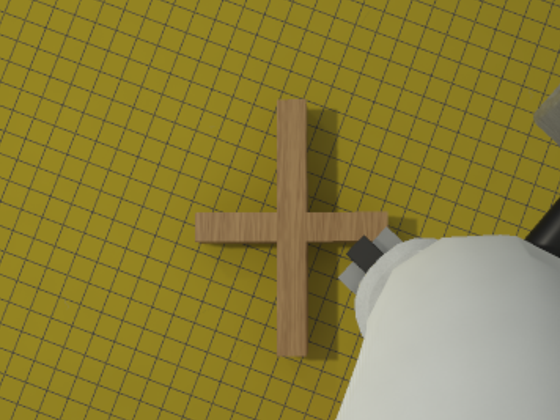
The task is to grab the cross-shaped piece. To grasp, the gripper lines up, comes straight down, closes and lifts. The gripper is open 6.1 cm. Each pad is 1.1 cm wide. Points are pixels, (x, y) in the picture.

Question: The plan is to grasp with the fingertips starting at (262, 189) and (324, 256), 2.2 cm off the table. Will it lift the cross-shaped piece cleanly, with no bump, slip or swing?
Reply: Yes
